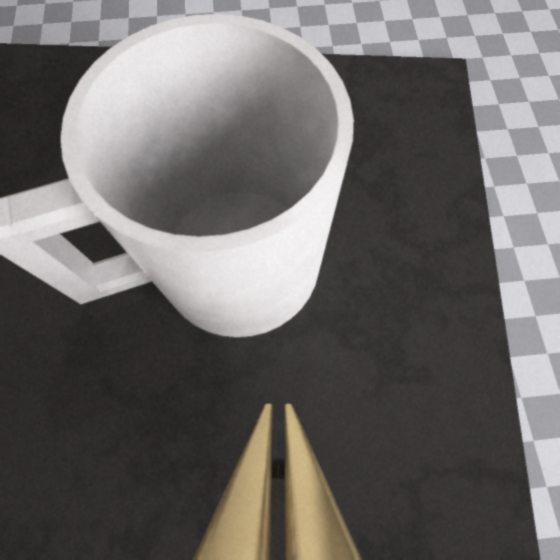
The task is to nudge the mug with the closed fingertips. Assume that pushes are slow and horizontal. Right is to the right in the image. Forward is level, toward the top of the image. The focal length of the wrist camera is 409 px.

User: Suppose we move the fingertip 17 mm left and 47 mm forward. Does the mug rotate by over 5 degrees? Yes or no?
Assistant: No

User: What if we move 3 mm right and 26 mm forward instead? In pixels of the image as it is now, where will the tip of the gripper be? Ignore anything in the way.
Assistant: (286, 340)

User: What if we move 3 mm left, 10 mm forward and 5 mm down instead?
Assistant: (271, 384)
